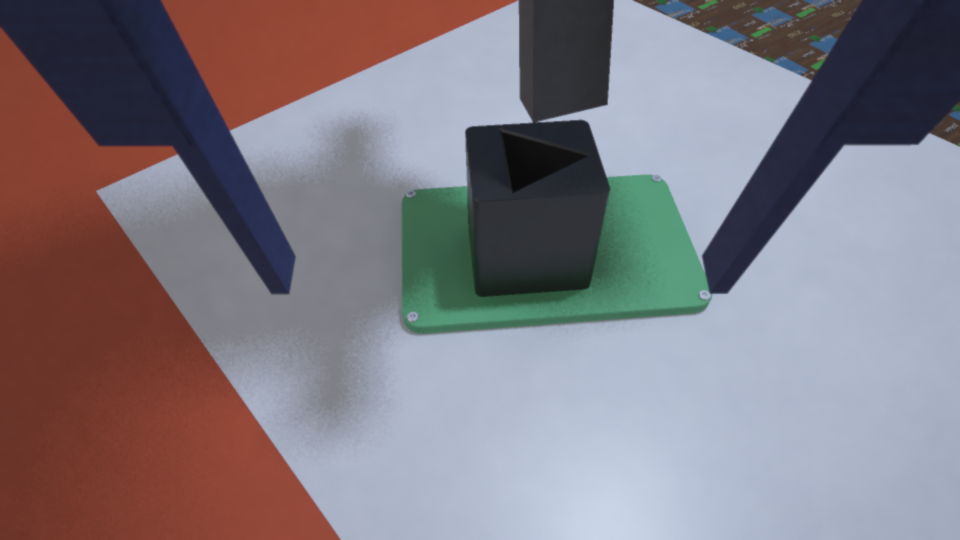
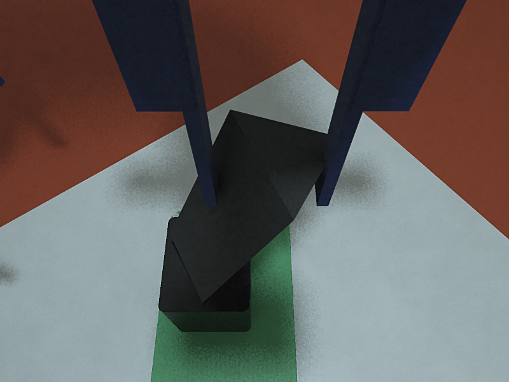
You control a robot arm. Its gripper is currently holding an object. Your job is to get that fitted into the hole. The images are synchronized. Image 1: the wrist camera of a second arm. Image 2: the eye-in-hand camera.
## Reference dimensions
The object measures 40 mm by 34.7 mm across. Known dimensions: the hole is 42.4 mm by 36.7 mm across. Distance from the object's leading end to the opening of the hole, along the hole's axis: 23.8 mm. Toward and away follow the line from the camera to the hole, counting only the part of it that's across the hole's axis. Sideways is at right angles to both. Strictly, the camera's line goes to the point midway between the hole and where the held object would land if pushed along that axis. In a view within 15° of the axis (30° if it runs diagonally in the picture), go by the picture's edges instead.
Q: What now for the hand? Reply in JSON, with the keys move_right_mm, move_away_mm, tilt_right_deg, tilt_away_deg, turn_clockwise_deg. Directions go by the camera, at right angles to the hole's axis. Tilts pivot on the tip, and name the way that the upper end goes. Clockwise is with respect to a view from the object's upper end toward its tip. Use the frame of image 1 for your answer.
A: {"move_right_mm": -6.3, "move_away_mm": -3.5, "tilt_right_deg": 4, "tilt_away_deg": -21, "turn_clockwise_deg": 0}
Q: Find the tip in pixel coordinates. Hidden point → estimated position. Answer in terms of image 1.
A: [553, 108]
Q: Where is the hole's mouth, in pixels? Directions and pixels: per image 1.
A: [534, 157]
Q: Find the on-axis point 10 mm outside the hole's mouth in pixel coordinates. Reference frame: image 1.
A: [535, 139]
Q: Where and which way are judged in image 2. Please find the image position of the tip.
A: [205, 259]
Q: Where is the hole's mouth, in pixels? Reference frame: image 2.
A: [206, 261]
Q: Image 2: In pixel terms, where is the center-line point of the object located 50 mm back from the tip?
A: [234, 222]
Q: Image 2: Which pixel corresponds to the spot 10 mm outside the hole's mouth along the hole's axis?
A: [204, 255]
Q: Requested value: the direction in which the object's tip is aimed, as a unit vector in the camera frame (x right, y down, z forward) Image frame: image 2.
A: [-0.36, 0.46, 0.81]
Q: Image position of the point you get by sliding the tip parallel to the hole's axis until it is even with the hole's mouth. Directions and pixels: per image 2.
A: [209, 272]
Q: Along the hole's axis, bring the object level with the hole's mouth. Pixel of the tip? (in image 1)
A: [548, 153]
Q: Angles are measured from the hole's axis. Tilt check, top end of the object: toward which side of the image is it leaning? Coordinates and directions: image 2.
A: Right
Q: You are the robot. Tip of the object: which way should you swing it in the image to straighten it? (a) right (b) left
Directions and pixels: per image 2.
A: a
